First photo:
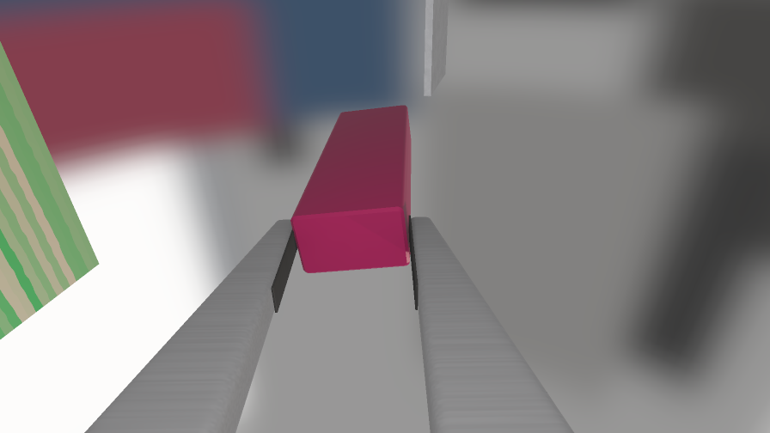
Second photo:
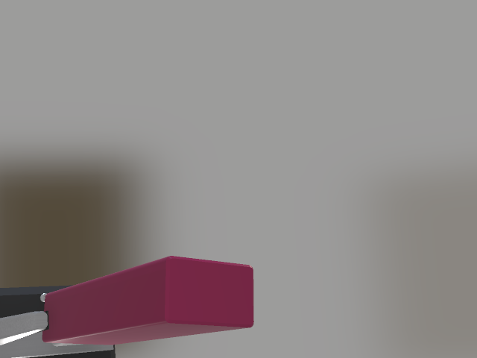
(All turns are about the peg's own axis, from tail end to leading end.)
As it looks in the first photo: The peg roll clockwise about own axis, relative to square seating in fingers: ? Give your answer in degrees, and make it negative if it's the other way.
-6
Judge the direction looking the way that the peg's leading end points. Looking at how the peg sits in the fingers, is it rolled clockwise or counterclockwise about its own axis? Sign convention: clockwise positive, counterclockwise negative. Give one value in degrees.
-6
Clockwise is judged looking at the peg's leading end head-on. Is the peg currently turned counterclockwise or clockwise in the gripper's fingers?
Clockwise
